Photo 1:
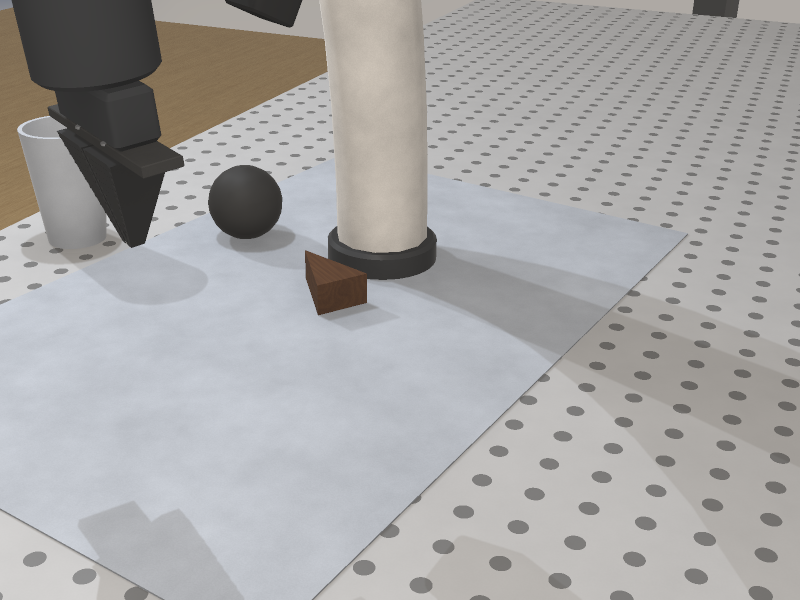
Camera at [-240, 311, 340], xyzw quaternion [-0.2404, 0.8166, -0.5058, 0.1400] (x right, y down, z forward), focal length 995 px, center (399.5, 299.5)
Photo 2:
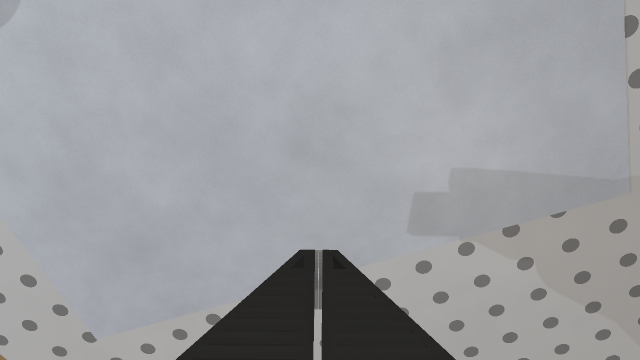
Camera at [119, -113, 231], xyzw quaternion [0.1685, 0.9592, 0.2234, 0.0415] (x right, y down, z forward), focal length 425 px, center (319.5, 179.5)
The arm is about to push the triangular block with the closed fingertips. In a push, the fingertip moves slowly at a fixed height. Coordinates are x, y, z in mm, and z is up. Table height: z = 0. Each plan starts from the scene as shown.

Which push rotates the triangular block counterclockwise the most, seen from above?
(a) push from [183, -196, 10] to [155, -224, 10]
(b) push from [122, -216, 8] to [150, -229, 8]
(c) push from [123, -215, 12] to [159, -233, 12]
(a)

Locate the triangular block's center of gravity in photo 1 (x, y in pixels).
[329, 283]

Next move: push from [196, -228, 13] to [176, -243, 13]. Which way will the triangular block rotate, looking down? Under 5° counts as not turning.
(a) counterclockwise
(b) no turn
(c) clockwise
c

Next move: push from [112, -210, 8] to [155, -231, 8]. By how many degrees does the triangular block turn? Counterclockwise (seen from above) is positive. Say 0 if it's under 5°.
0
